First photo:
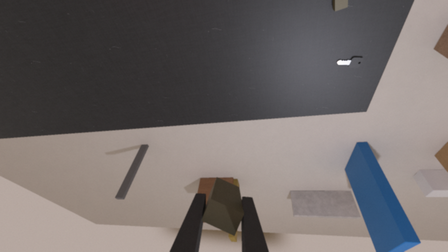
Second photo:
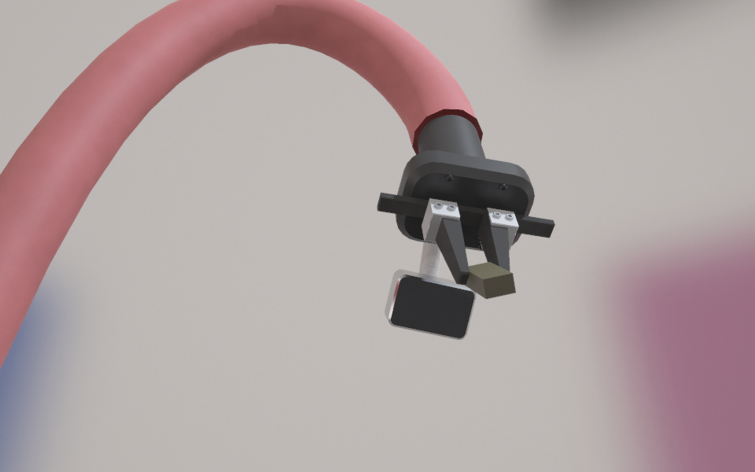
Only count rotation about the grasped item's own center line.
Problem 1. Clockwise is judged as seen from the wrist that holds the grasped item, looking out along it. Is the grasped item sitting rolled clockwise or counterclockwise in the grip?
Clockwise
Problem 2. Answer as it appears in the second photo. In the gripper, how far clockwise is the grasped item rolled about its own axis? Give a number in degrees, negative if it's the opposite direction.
-20
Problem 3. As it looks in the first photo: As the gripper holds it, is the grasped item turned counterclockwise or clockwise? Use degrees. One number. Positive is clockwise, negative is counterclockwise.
20
